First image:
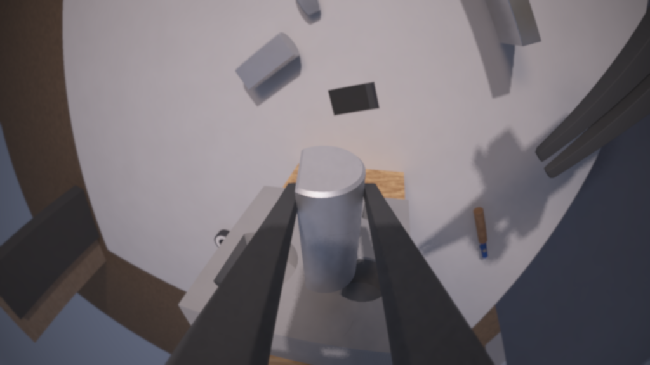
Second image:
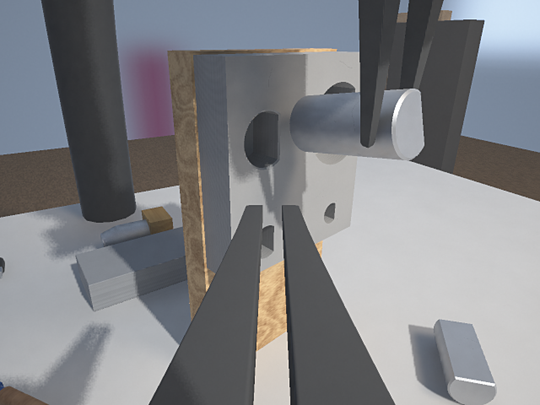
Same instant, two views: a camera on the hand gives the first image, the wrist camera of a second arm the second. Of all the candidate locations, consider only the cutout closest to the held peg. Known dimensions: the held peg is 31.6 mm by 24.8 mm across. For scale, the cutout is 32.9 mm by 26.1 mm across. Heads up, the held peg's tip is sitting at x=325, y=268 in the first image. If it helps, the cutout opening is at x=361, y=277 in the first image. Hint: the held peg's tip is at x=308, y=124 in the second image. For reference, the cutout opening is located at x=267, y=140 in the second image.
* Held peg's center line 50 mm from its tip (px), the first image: x=323, y=196
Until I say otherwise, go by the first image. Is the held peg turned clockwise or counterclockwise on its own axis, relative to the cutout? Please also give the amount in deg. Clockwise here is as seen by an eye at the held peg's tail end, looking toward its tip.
Counterclockwise, 11°
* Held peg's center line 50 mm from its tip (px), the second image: x=385, y=124
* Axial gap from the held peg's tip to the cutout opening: 1.37 cm
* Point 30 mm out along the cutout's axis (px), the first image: x=365, y=238
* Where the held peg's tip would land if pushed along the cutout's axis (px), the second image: x=290, y=120
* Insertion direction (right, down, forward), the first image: [0.02, 0.87, 0.50]
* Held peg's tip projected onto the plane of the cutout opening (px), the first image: x=325, y=284
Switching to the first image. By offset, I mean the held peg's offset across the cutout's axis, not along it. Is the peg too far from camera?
No
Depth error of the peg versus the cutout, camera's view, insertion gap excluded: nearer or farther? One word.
nearer
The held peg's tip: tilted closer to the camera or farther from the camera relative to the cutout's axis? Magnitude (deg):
Farther, 9°
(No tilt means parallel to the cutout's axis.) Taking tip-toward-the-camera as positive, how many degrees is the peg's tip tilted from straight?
-9 degrees
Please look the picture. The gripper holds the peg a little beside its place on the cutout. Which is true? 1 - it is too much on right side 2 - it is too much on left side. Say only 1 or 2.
2
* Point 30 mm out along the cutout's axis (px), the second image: x=306, y=150
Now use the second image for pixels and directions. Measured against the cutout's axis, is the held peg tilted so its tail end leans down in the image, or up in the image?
Up
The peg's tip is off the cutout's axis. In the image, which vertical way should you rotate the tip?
Up
